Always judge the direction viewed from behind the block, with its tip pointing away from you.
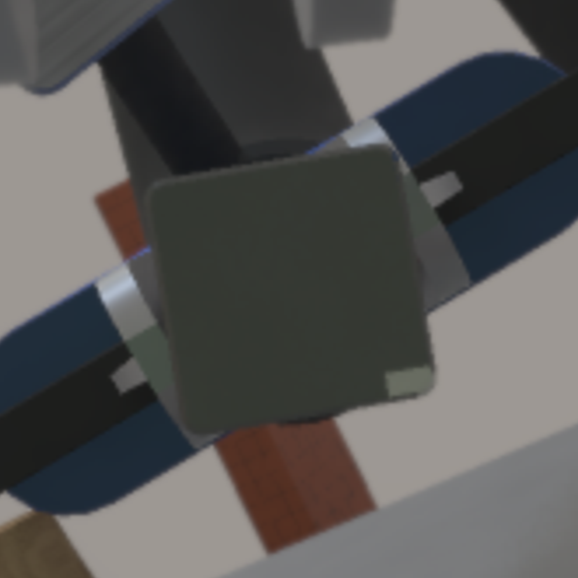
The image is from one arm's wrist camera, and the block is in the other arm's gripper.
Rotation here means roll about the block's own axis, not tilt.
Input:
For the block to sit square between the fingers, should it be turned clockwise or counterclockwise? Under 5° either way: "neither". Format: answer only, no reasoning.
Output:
clockwise

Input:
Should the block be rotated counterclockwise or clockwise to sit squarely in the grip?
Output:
clockwise
